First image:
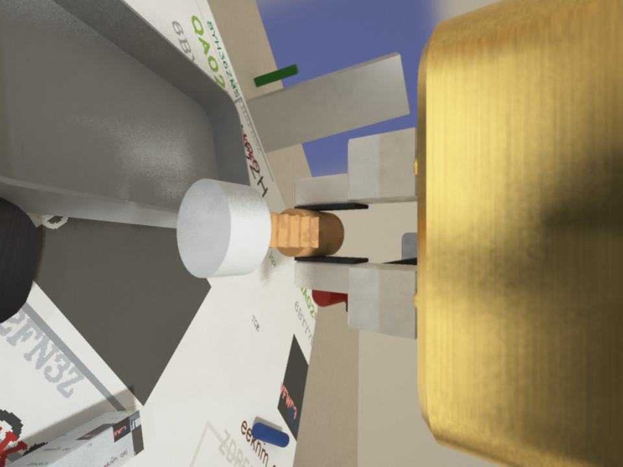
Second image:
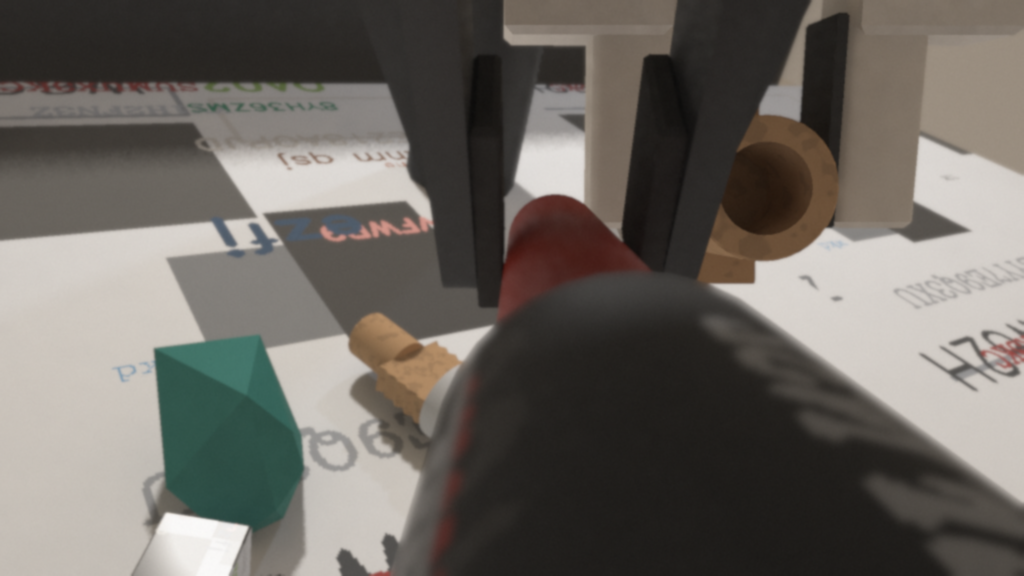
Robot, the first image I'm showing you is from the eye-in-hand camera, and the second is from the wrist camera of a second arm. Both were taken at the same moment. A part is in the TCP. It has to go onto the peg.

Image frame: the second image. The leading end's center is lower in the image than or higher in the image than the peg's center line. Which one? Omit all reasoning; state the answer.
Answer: Higher
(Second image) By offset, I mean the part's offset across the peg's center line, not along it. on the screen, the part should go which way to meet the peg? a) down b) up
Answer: a
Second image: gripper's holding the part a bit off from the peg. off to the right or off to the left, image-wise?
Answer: to the right
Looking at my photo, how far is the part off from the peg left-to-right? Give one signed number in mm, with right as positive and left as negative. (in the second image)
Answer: +25.9 mm
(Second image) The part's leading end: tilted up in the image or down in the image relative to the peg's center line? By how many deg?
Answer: Up, 6°
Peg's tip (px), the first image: (321, 294)
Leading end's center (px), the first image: (327, 234)
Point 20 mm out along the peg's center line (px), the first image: (292, 300)
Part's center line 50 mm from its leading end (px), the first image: (224, 229)
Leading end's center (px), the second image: (765, 188)
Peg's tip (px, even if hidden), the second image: (554, 240)
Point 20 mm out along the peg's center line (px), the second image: (548, 222)
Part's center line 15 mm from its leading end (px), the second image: (733, 192)
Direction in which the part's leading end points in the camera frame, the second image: [-0.02, 0.09, -1.00]
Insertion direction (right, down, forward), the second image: [-0.01, 0.19, -0.98]
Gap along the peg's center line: 4.7 mm
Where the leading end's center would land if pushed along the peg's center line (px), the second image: (778, 191)
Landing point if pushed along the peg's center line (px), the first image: (333, 234)
